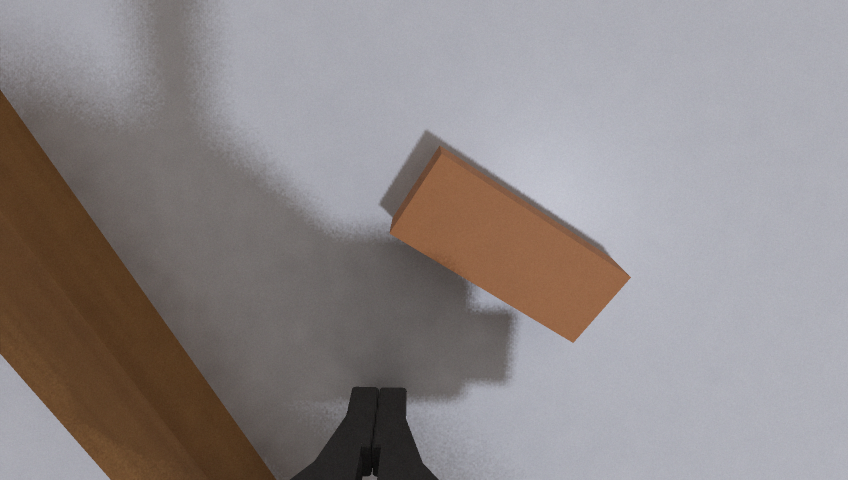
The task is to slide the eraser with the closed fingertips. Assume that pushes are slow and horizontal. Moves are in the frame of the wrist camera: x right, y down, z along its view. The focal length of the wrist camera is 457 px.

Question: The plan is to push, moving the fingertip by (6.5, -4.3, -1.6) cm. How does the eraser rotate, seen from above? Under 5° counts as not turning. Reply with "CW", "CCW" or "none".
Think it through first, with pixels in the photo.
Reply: The push goes from (379, 400) to (629, 252).
In the photo, it goes mostly right.
The center of mass is at (508, 246).
The push's line passes below the center of mass.
Pushing right, below the center of mass, turns it counterclockwise.
Answer: CCW
